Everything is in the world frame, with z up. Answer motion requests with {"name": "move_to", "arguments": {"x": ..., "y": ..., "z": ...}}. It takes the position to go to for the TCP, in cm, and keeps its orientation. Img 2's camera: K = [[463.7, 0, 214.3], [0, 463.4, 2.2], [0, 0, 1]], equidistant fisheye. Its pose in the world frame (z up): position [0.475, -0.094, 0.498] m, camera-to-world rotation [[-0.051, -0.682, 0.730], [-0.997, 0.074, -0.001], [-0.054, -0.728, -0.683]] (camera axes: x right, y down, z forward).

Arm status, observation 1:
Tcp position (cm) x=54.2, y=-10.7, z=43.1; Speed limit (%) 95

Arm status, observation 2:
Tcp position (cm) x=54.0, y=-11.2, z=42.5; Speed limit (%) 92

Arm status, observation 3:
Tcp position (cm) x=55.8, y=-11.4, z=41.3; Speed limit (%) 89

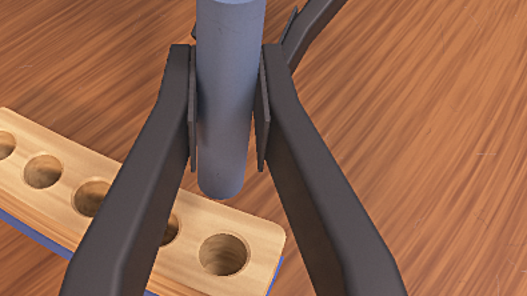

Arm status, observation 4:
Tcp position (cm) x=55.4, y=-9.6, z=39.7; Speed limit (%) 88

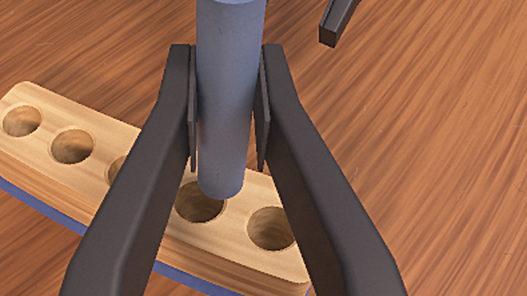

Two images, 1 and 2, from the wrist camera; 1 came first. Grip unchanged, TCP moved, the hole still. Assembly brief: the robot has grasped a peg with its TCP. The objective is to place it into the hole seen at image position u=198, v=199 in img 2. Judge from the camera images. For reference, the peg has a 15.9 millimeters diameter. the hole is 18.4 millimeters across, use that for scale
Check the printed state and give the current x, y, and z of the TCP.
x=55.4, y=-9.6, z=39.7

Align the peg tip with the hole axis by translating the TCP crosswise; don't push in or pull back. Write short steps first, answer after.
Now at x=55.4, y=-9.6, z=39.7
Move by x=0.0, y=0.8, z=0.0
x: 55.4 + 0.0 = 55.4
y: -9.6 + 0.8 = -8.8
z: 39.7 + 0.0 = 39.7
Answer: {"name": "move_to", "arguments": {"x": 55.4, "y": -8.8, "z": 39.7}}
